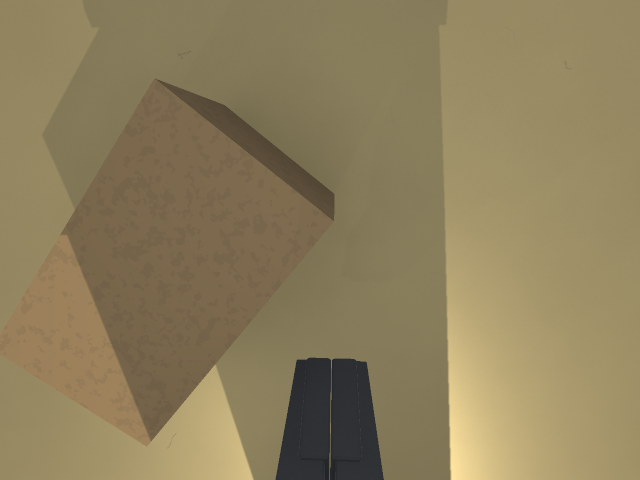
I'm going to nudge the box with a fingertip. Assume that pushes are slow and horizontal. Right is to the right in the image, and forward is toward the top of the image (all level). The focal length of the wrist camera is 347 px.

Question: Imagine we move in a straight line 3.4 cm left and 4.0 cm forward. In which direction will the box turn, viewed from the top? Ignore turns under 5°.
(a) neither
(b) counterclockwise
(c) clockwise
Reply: b

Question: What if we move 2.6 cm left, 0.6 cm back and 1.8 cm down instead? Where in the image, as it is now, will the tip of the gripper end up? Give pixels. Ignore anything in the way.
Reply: [264, 356]

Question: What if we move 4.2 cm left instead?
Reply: [203, 370]
